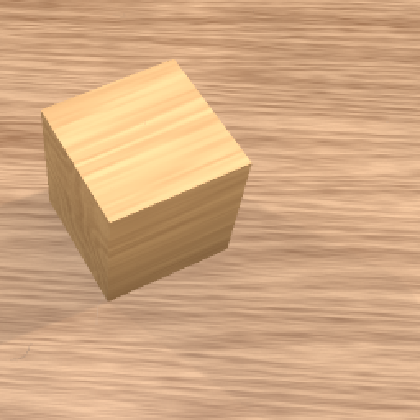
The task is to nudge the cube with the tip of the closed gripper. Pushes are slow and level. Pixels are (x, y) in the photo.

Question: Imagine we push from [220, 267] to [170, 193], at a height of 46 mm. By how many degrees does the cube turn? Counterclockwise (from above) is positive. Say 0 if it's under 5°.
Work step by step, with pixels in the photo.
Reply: In the photo, it goes mostly up.
The center of mass is at [139, 184]. Projected to the push's height, it's at [142, 152].
The push's line passes through the center of mass.
Pushing up, through the center of mass, slides it with almost no turn.
Answer: 0
